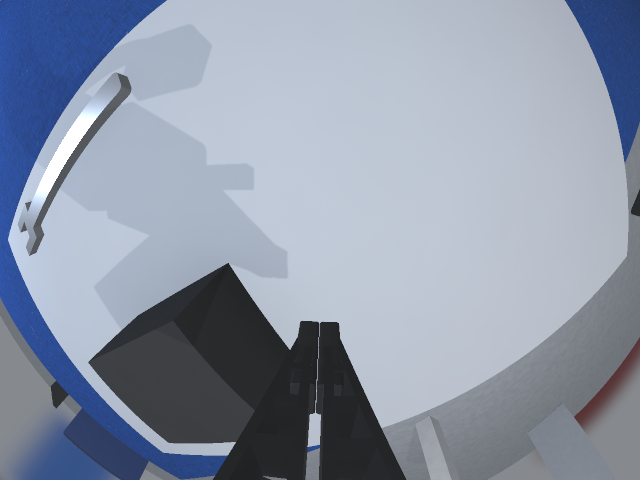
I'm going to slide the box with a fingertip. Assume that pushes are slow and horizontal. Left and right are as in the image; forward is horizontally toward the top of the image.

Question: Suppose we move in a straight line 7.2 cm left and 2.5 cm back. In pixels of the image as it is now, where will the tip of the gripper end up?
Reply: [181, 360]

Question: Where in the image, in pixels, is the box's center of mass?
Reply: [189, 367]

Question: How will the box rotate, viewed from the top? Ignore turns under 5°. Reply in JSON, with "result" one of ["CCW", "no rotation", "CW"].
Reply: {"result": "CCW"}
